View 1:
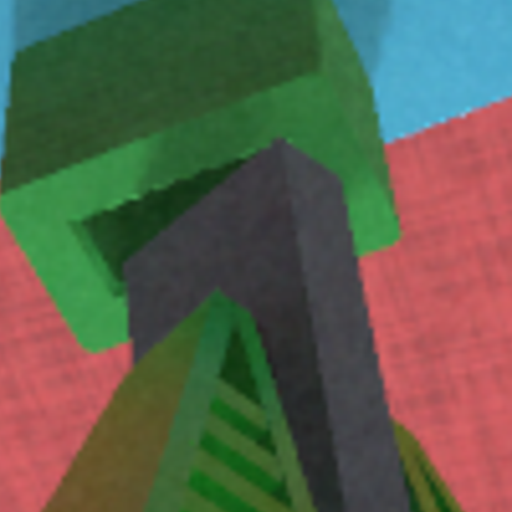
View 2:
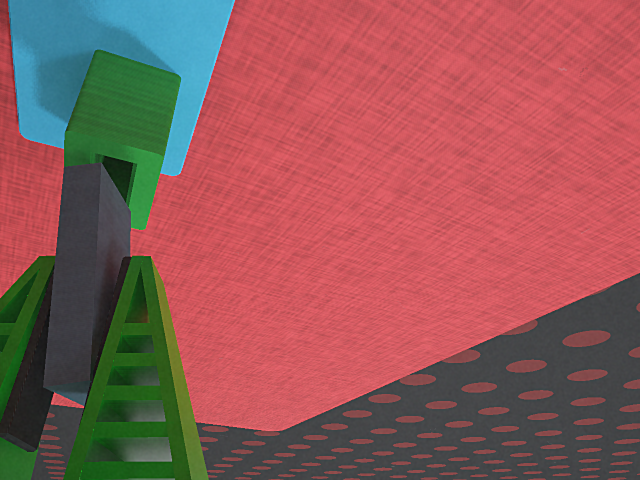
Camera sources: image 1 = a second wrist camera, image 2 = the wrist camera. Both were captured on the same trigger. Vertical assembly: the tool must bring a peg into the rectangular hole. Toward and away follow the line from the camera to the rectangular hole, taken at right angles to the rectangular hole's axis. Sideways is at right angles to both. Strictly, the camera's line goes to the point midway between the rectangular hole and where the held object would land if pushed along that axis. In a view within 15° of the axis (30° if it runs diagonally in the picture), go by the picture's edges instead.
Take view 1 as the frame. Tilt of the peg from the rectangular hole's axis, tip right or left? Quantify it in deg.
left, 3.0°
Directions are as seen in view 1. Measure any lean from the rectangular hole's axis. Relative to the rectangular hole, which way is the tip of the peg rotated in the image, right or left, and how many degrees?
Left, 3.0 degrees
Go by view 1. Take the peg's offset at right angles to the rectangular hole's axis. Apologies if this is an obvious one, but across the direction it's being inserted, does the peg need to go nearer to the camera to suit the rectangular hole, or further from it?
further
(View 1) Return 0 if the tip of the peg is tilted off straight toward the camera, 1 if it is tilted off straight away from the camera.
0
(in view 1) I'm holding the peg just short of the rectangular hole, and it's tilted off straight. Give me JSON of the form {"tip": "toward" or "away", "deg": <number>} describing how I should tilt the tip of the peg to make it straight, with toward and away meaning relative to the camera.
{"tip": "away", "deg": 9.7}
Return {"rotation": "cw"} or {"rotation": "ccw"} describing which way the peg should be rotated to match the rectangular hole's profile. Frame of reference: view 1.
{"rotation": "cw"}
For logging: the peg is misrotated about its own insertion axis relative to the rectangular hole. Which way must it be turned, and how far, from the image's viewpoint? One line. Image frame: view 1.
clockwise 23.0 degrees
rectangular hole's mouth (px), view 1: (198, 219)
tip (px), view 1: (230, 220)
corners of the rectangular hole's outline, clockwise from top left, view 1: (79, 225), (284, 146), (319, 213), (117, 289)
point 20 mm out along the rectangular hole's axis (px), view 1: (206, 369)
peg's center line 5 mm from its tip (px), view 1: (236, 264)
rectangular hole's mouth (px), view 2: (110, 186)
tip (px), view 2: (100, 190)
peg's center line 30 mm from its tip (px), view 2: (93, 326)
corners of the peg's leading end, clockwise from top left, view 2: (63, 166), (101, 162), (131, 211), (99, 215)
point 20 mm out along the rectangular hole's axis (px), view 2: (87, 265)
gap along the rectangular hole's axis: 4.0 mm
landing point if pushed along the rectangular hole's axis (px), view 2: (104, 176)
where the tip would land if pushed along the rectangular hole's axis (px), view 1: (228, 193)
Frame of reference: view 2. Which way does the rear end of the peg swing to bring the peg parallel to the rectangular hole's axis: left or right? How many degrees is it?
left, 10.1°
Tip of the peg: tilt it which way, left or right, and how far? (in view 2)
10.1° to the right
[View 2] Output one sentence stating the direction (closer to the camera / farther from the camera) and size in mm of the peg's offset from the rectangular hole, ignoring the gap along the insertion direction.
The peg is 3.2 mm closer to the camera.
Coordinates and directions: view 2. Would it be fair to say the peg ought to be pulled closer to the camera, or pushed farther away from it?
pushed
